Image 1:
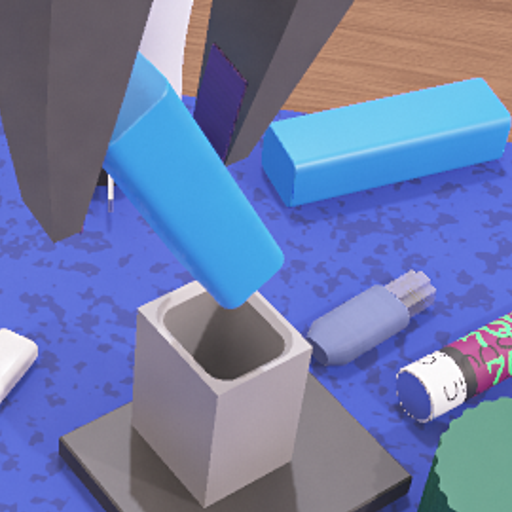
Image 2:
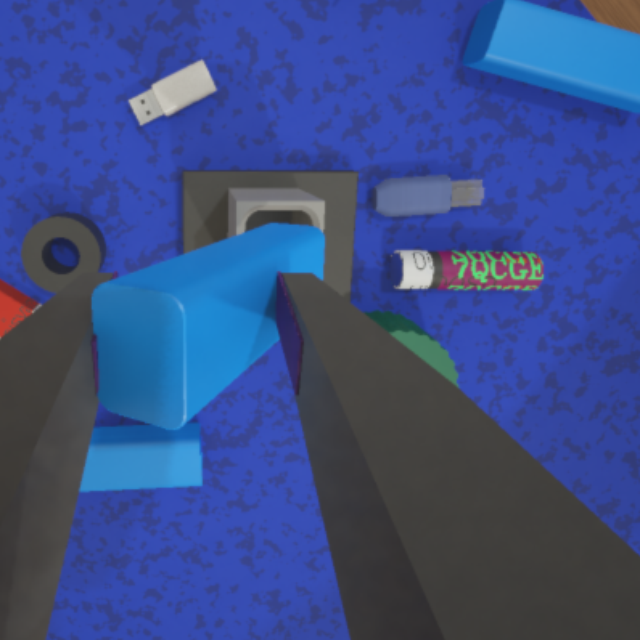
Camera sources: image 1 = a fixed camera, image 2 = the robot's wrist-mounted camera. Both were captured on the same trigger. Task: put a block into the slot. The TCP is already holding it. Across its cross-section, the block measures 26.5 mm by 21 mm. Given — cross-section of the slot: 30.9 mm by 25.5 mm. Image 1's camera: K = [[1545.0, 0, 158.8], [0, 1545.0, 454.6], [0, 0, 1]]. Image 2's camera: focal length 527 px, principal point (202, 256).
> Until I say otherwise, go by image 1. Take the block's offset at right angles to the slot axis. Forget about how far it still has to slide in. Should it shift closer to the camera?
Yes
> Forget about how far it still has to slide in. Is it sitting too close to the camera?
No
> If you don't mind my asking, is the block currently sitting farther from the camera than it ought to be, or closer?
farther
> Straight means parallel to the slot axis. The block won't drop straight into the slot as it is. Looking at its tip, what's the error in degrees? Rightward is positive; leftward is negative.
+21.6°
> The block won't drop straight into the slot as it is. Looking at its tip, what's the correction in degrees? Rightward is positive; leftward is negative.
-21.6°
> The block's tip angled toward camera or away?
away
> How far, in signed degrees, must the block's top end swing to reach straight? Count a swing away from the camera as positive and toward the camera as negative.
+20.6°
